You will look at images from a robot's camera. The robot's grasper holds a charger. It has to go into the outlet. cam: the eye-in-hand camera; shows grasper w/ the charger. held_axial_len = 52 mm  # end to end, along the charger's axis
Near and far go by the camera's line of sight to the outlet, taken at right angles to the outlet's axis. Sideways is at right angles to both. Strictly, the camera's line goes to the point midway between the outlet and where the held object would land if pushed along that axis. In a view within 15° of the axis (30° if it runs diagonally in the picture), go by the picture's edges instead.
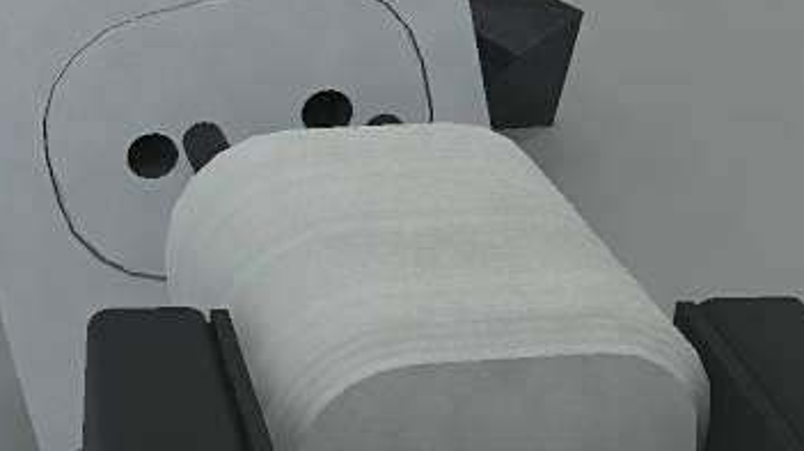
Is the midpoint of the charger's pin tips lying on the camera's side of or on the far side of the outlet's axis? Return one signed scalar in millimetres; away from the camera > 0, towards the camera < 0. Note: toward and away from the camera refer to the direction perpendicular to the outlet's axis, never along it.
-0.9

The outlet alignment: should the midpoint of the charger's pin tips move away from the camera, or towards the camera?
Away

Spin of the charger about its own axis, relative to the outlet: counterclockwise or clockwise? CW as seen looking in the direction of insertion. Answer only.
Clockwise

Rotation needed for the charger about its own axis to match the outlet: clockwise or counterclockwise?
Counterclockwise

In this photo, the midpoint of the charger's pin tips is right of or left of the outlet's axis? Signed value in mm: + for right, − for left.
5.0

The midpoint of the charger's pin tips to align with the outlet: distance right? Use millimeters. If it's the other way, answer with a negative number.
-5.0

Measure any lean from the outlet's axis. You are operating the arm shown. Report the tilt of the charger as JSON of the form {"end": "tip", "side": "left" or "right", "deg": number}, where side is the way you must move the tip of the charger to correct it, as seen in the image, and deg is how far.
{"end": "tip", "side": "right", "deg": 4}

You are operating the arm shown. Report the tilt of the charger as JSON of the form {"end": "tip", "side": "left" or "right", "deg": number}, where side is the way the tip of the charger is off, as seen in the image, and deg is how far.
{"end": "tip", "side": "left", "deg": 4}

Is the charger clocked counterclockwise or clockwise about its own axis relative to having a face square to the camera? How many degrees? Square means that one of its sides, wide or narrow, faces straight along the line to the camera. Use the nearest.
Clockwise, 32°
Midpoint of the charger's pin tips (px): [292, 134]
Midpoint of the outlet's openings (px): [239, 134]
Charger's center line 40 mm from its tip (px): [438, 371]

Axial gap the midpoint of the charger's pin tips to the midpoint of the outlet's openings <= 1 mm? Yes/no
No
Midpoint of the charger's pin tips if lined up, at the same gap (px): [249, 159]
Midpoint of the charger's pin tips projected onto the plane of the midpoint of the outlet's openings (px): [281, 110]
